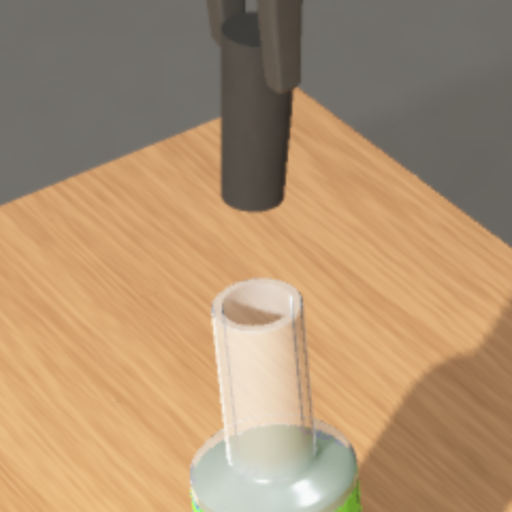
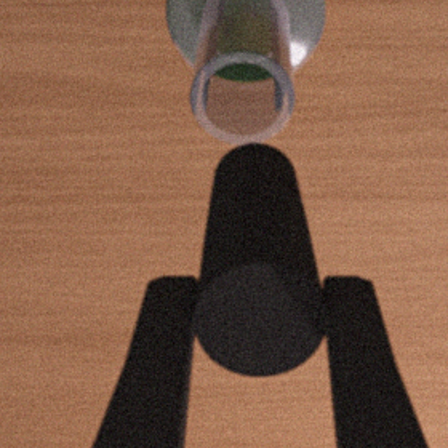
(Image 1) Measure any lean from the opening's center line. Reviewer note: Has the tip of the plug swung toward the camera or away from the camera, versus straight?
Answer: The tip has swung 2° toward the camera.

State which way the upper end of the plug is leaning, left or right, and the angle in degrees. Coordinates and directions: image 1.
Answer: Right, 7 degrees

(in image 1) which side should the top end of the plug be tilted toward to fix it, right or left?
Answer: left

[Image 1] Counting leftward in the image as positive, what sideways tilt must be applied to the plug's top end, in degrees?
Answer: 7°

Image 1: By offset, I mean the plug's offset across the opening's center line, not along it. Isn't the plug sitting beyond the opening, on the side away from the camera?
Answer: No

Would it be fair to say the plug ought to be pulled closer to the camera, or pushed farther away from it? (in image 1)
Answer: pushed

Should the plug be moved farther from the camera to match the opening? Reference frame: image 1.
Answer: Yes

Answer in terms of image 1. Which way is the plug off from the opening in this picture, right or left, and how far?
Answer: Right, 1 mm
